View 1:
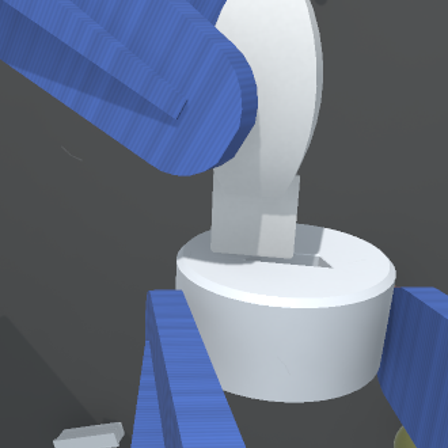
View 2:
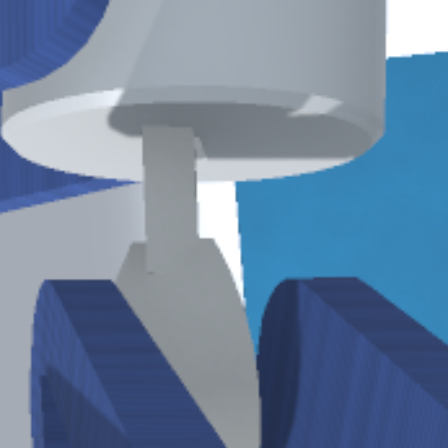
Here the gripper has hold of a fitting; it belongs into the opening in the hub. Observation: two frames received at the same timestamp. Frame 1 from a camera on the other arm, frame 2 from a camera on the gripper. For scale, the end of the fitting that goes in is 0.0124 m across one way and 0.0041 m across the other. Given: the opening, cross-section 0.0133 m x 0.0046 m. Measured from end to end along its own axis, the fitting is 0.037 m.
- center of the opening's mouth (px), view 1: x=289, y=258
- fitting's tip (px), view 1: x=253, y=251
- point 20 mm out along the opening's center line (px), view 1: x=303, y=124
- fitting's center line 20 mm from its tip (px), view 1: x=261, y=116
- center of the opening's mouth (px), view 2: x=176, y=149
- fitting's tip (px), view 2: x=169, y=141
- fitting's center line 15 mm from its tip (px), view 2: x=176, y=315
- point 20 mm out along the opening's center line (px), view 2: x=169, y=373
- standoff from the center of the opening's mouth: 0.1 cm
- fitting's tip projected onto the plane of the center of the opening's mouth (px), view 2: x=170, y=135
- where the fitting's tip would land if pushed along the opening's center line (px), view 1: x=252, y=255

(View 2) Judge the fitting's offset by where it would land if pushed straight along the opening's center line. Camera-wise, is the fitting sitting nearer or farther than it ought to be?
nearer

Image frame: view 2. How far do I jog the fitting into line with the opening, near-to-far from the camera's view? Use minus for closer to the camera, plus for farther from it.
+5 mm

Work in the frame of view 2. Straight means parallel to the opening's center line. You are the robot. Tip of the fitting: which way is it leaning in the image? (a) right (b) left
b

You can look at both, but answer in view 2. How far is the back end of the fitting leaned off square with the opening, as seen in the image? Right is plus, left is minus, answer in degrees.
4°

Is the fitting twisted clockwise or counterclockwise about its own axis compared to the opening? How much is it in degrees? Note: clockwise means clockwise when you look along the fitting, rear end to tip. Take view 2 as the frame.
3 deg clockwise
